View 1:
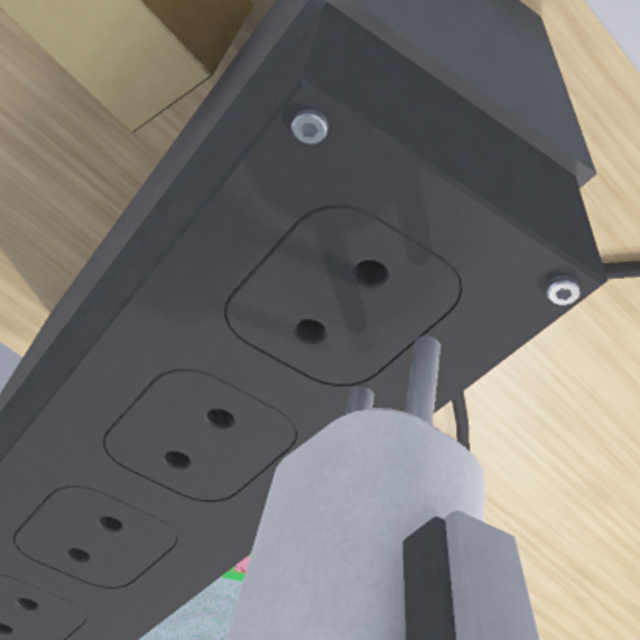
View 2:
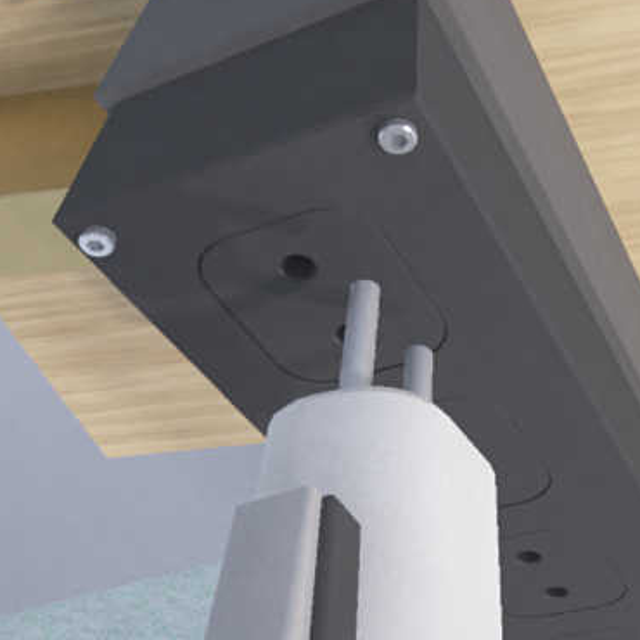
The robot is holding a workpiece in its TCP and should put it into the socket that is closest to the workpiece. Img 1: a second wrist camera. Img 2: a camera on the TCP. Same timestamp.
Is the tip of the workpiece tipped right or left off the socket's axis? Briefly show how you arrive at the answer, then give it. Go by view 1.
Tip at [394, 367]
30 mm back along its center line: [363, 551]
If it were straight, that would be at [383, 552]
The difference has a component of 19.9 px left
At about 7.29 px/mm, that's 19.9 / 7.29 = 2.7 mm
Its back end leans asin(2.7 / 30) = 5° that way, so its tip points right
Final answer: Right
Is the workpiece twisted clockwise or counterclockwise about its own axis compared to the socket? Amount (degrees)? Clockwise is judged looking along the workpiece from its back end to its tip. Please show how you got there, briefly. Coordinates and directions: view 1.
Across its tip, its midline runs from [384, 361] to [403, 373]
Matched to the socket, that would run from [384, 361] to [403, 373]
So it's rolled about 0°
Final answer: 0°
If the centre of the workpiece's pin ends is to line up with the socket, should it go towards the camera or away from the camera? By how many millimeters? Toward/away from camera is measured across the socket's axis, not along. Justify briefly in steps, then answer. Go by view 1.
View 1: tip at [394, 367], socket at [339, 303]
View 2: tip at [393, 319], socket at [325, 303]
Let g be the gap along the axis, d the offset away from view 1's camera, and s the offset to the right in view 1
s ≈ 10.8 mm
In view 1 it looks 9.2 mm out along the axis: 0.73 g + 0.68 d - 0.04 s = 9.2
In view 2 it looks 10.7 mm across the axis (right is positive): 0.91 d + 0.43 s = 10.7
Solving: g = 7.0 mm, d = 6.7 mm
Final answer: Towards, 6.7 mm
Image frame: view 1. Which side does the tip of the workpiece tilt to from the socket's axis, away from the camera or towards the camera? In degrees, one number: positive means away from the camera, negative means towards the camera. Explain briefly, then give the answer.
Tip at [394, 367]
30 mm back along its center line: [363, 551]
If it were straight, that would be at [383, 552]
The difference has a component of 2.8 px away from the camera
At about 3.98 px/mm, that's 2.8 / 3.98 = 0.7 mm
Its back end leans asin(0.7 / 30) = 1° that way, so its tip points towards the camera
Final answer: -1
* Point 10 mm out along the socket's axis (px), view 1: [332, 349]
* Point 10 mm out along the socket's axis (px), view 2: [319, 357]
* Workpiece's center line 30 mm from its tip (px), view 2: [379, 540]
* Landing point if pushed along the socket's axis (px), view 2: [394, 283]
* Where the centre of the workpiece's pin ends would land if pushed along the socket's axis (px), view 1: [395, 336]
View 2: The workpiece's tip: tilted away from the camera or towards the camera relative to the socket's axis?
Towards
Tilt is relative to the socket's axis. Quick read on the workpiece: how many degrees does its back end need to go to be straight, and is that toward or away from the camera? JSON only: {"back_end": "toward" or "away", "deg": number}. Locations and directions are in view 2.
{"back_end": "toward", "deg": 5}
